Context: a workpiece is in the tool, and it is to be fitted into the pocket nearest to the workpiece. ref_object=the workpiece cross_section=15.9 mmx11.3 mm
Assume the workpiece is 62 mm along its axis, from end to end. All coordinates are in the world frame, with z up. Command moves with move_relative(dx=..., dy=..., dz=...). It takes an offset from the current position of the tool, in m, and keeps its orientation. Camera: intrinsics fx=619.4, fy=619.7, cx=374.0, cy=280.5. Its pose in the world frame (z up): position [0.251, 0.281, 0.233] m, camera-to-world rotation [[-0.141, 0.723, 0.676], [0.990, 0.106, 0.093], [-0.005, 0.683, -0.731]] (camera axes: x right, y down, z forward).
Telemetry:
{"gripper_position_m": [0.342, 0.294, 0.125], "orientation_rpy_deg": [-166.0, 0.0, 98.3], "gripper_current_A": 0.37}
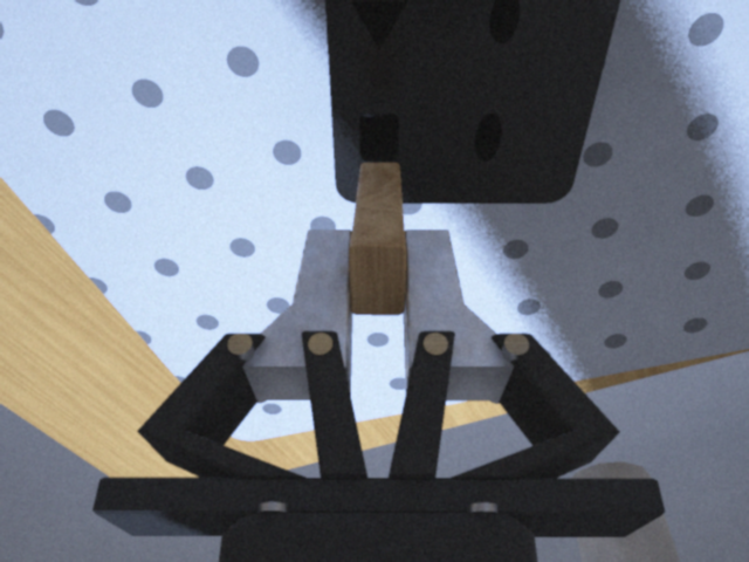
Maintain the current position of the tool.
move_relative(dx=0.000, dy=0.000, dz=0.000)

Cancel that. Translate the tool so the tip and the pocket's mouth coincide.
move_relative(dx=0.004, dy=0.000, dz=-0.036)
